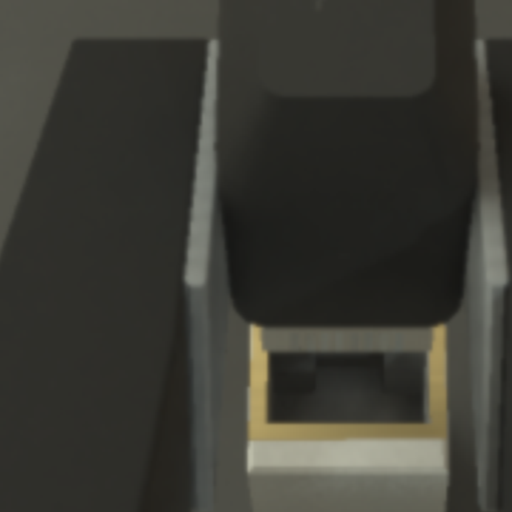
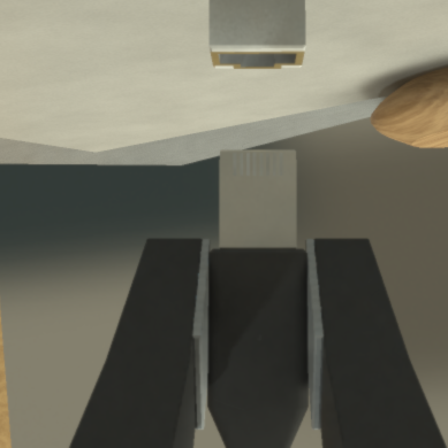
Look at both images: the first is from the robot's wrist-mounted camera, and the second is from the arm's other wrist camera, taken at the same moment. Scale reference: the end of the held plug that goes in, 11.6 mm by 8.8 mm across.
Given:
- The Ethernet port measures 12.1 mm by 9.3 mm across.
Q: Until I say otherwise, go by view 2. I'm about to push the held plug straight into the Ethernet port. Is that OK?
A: Yes. It's lined up and straight, so push it straight in.

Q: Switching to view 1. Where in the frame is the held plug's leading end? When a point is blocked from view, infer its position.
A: (347, 305)

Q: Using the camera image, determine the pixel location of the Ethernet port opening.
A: (348, 376)

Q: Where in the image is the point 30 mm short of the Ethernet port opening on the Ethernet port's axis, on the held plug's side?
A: (345, 223)

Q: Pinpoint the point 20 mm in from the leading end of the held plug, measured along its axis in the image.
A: (347, 191)

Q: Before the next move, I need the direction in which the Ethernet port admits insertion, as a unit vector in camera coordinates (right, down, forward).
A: [0.01, 0.55, 0.83]

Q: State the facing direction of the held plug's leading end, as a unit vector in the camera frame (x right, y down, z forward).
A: [0.00, 0.55, 0.83]

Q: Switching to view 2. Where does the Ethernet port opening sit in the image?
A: (257, 58)

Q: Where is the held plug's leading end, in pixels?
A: (257, 152)

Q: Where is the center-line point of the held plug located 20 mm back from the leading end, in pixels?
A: (257, 283)

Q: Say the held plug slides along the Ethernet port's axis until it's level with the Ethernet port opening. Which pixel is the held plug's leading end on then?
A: (257, 58)

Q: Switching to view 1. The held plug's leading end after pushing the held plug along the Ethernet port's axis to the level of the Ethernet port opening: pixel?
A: (348, 376)
